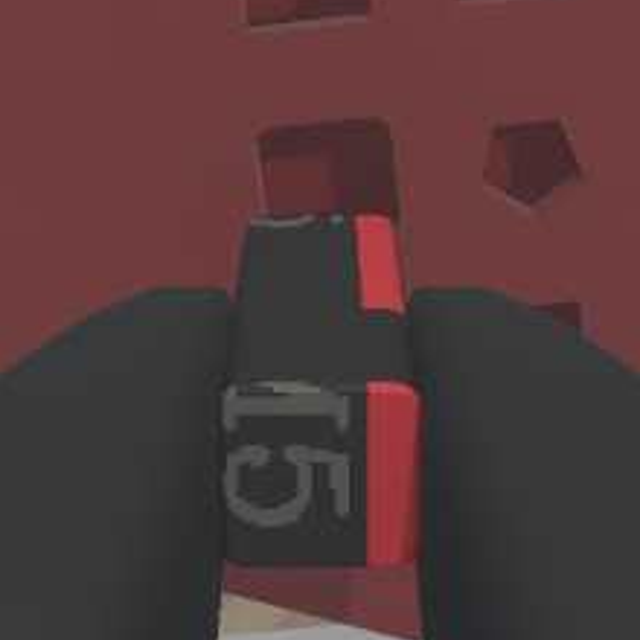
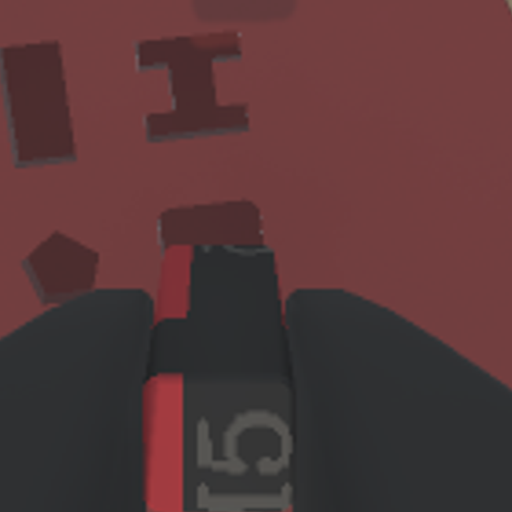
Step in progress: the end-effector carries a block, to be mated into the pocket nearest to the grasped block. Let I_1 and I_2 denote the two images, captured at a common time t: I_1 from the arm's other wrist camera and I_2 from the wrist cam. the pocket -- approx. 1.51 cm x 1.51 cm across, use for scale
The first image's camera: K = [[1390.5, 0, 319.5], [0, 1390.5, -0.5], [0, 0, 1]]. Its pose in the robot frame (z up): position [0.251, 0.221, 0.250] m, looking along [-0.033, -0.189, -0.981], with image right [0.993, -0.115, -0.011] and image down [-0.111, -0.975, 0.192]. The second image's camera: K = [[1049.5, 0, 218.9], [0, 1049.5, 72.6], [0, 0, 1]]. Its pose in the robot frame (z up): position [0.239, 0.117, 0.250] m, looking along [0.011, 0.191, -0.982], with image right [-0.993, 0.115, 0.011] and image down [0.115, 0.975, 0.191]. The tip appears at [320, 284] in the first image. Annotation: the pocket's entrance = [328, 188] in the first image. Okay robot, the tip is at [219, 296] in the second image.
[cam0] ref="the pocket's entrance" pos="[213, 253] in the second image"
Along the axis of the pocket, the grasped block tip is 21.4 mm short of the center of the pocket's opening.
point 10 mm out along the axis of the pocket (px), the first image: [327, 219]
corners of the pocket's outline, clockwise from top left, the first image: [251, 130], [389, 114], [404, 245], [268, 260]
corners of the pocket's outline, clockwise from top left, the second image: [155, 210], [258, 198], [269, 295], [168, 307]
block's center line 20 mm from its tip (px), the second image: [219, 371]
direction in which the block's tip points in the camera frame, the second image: [0.00, -0.19, 0.98]
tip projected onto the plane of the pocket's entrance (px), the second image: [217, 238]
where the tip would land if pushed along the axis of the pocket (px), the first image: [322, 208]
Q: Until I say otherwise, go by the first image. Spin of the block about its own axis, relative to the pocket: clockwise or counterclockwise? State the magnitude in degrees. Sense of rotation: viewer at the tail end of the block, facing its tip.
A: 7° clockwise
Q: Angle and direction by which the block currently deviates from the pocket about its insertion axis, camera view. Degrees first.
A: 7° clockwise
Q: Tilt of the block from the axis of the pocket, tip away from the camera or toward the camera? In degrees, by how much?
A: 0°
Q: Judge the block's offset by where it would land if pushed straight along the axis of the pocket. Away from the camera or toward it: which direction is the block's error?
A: Away from the camera.
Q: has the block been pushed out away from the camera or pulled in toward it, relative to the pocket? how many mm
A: pushed out away from the camera, 2 mm
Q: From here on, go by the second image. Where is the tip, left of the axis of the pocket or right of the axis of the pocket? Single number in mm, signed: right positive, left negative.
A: +1
